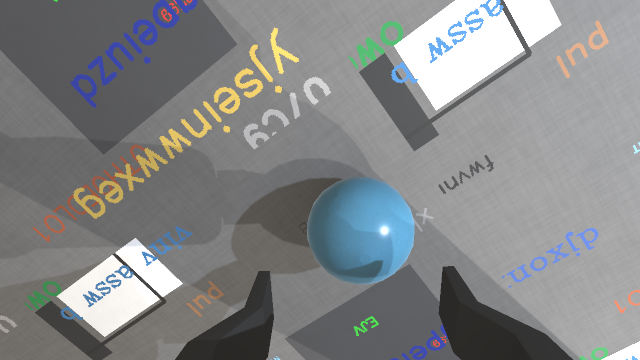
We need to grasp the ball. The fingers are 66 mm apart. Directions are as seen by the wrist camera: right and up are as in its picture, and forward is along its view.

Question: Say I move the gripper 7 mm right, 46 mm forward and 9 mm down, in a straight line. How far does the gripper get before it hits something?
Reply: All the way

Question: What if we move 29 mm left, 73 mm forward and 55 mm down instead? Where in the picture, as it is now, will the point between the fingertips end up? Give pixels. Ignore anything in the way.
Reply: (292, 356)
